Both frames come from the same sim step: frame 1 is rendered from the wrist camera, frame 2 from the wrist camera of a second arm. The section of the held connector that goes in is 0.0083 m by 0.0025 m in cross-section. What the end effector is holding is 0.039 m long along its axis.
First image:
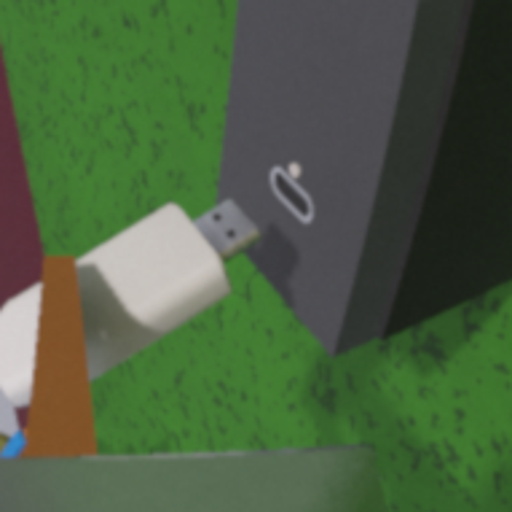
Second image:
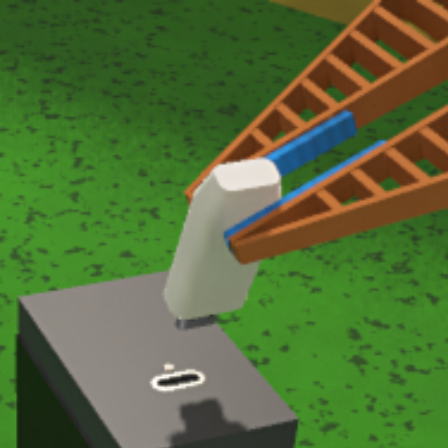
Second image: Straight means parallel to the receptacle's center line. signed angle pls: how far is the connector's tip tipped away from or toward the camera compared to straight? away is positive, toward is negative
+19.3°
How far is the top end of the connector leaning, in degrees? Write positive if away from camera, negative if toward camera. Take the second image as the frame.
-19.3°
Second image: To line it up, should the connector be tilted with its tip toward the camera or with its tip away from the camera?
Tilt it 19.3° with its tip toward the camera.
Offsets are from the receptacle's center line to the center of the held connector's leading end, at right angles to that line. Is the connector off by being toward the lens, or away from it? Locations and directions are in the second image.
Away from the lens, 4 mm.
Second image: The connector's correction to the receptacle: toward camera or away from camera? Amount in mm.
Toward camera, 4 mm.
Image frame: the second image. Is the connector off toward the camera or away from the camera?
away from the camera
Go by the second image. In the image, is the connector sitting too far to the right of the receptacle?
Yes
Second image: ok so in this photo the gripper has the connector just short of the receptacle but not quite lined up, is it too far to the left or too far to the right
too far to the right
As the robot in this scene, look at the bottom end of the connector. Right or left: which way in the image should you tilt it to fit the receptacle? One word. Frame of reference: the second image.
right
